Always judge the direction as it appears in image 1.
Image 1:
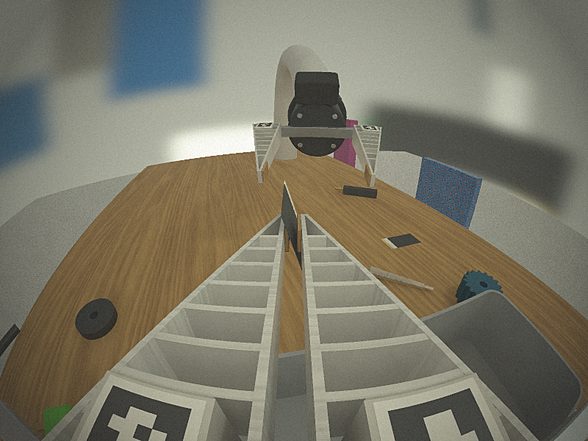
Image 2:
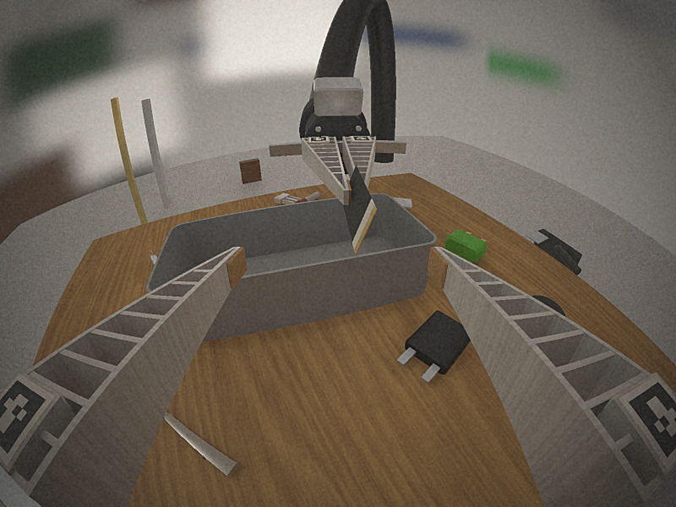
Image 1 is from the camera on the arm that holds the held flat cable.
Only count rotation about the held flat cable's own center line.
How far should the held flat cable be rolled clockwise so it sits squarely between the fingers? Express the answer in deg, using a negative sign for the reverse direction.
+18
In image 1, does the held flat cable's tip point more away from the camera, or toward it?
Away
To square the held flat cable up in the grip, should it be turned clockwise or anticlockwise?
Clockwise
